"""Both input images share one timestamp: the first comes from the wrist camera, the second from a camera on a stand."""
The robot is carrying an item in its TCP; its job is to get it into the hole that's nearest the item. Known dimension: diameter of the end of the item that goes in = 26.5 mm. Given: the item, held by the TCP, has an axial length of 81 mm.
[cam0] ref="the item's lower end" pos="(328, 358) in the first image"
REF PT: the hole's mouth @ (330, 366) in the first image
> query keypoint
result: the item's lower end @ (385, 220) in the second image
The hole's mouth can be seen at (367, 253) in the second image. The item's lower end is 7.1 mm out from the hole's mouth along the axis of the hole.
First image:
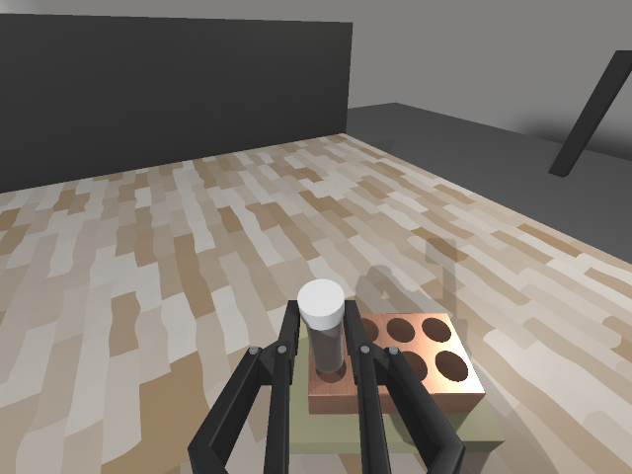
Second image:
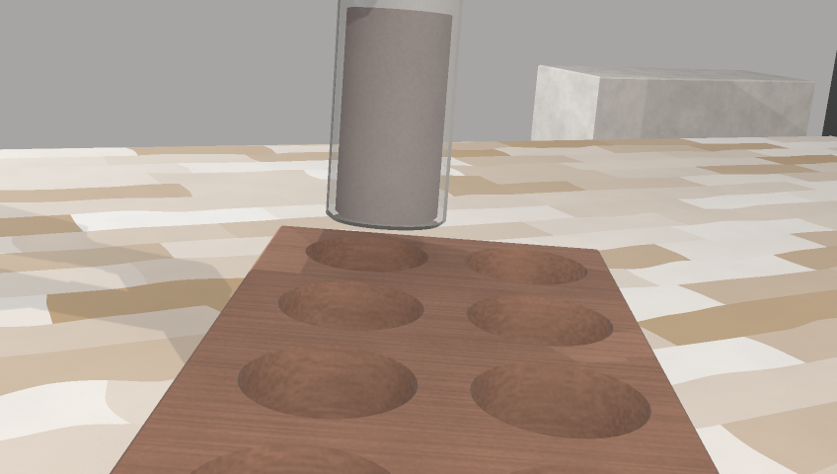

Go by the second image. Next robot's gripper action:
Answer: Tilt the item's top 5 deg nearer to the camera, pivoting on its lower end. Shift the item 3.7 mm to the left and 2.1 mm nearer to the camera. Then guide it straight in.
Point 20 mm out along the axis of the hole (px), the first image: (331, 354)
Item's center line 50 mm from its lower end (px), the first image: (323, 323)
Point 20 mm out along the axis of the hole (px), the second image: (372, 163)
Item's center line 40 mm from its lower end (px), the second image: (398, 35)
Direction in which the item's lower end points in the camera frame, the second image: [-0.07, 0.98, 0.17]
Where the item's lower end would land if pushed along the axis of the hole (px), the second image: (383, 251)
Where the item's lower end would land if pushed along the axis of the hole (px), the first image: (327, 362)
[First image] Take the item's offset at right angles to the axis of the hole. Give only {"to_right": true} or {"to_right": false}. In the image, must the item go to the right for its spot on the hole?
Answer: {"to_right": true}
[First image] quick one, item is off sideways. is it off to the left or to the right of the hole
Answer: to the left
